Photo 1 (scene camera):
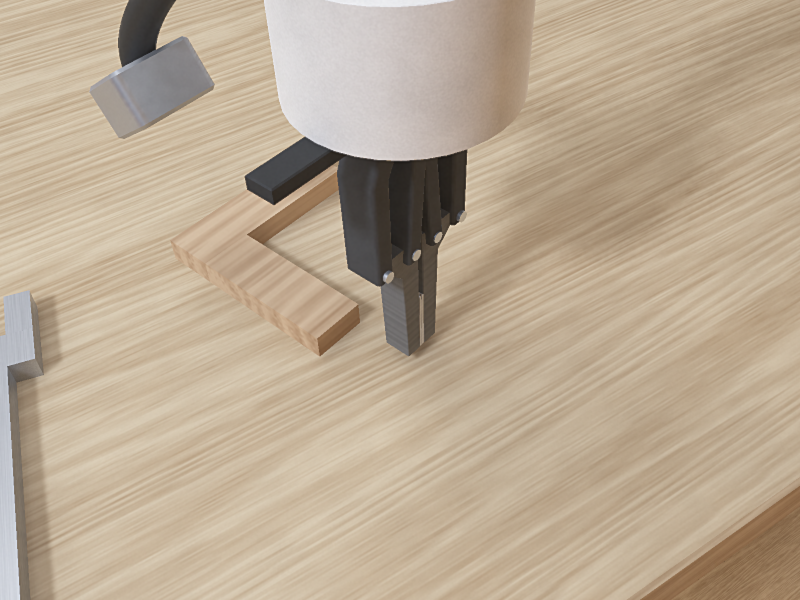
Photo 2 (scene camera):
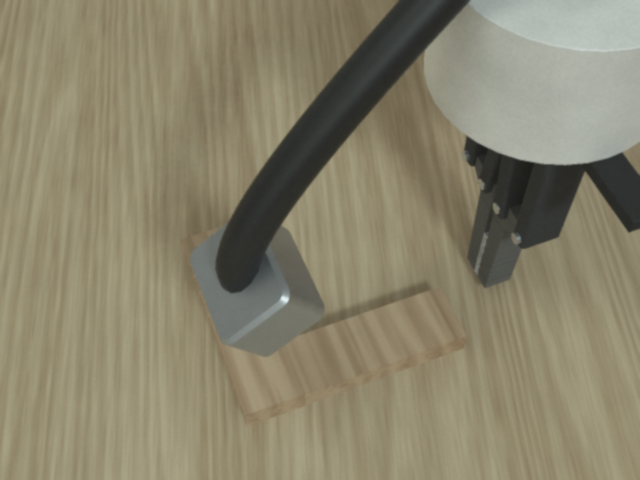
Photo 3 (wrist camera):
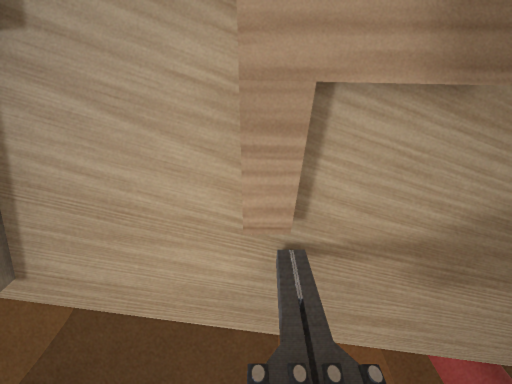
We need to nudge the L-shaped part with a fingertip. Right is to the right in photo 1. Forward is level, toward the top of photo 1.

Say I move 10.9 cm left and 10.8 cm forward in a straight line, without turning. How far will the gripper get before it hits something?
About 2.1 cm
